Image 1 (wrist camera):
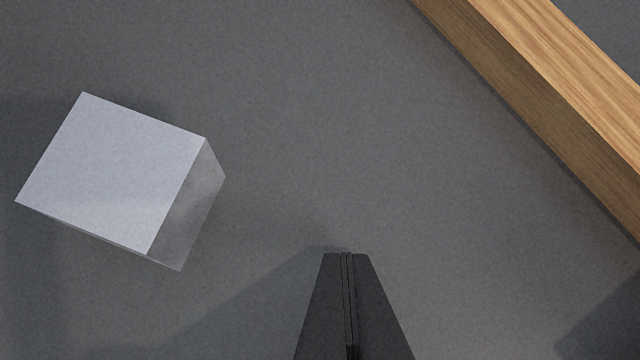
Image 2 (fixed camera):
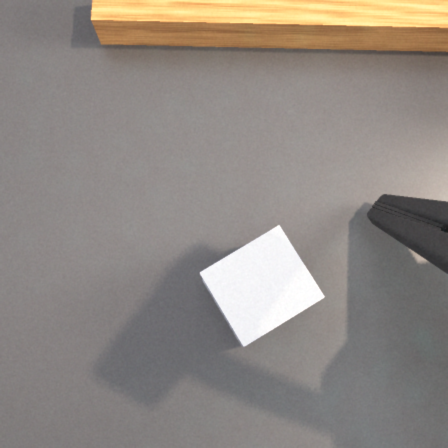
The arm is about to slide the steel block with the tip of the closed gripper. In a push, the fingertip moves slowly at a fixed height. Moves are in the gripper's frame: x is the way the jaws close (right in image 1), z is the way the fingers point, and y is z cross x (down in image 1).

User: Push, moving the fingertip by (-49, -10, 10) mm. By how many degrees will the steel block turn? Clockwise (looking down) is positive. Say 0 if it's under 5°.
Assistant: 0
